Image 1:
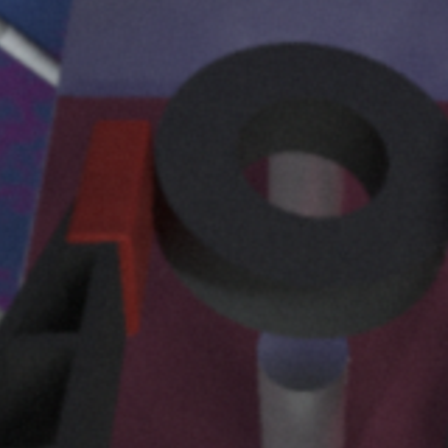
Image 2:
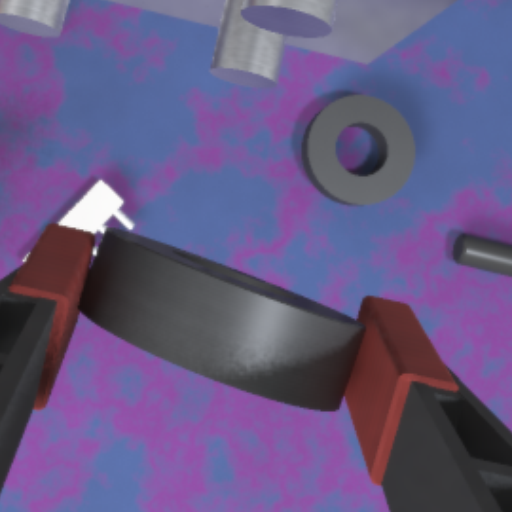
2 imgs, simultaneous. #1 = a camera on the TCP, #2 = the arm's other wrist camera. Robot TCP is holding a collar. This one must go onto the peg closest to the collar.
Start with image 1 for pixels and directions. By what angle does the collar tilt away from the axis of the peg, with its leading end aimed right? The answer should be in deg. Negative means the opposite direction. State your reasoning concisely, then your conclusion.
Leading end at (300, 209)
10 mm back along its center line: (310, 165)
If it were straight, that would be at (300, 168)
The difference has a component of 9.7 px right
At about 7.3 px/mm, that's 9.7 / 7.3 = 1.3 mm
Its rear end leans asin(1.3 / 10) = 7° that way, so its leading end points left
So: -7
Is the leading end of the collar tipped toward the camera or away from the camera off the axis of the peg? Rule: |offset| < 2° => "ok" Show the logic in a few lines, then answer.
If it were straight, the collar would be seen about 34° from end-on
It's seen about 38° from end-on
Its rear end leans 38 - 34 = 4° away from the camera, so its leading end points toward the camera
So: Toward
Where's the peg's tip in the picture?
(302, 350)
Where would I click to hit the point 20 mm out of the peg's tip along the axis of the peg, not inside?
(303, 288)
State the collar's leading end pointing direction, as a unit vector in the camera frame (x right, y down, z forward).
[-0.12, 0.69, 0.71]
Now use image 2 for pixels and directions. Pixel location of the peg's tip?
(286, 22)
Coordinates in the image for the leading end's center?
(234, 274)
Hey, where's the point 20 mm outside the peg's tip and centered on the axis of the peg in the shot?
(261, 139)
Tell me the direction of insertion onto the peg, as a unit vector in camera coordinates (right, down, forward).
[0.22, -0.96, 0.19]
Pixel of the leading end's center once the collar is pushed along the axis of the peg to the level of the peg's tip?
(288, 22)
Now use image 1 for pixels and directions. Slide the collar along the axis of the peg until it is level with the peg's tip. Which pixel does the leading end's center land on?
(300, 350)
